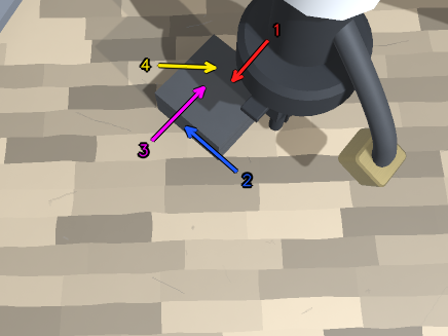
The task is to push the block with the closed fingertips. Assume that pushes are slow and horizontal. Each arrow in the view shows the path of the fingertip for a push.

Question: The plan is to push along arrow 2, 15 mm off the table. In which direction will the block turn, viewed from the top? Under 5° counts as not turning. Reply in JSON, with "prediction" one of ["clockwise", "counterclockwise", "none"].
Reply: {"prediction": "clockwise"}
